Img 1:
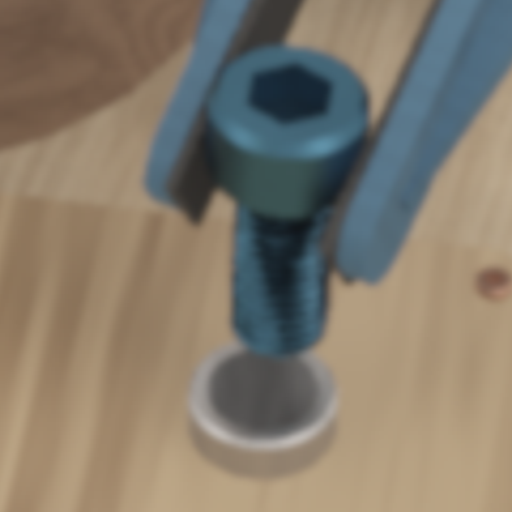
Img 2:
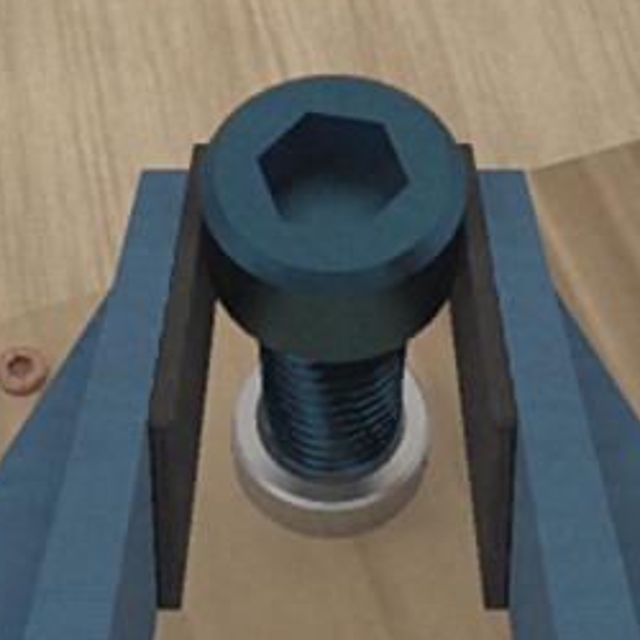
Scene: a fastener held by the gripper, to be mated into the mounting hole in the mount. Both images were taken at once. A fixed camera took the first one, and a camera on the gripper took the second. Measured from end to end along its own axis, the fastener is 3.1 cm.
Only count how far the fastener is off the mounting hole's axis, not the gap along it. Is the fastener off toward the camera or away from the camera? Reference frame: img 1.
away from the camera

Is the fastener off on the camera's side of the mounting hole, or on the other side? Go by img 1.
the other side

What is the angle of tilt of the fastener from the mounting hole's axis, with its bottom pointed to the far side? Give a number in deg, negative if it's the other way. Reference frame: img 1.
-1
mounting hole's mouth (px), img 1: (263, 389)
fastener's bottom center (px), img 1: (278, 324)
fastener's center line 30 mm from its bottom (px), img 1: (289, 101)
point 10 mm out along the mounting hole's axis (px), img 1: (264, 319)
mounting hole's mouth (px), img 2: (330, 416)
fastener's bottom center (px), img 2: (332, 417)
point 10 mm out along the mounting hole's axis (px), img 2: (332, 348)
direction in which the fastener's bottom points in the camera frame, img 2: [0.00, 0.55, 0.84]
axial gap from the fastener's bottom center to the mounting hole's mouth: 6 mm
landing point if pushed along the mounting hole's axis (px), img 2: (331, 457)
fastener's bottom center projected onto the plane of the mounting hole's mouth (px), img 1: (278, 366)

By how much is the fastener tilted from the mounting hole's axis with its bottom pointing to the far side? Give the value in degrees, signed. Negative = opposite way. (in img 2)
1
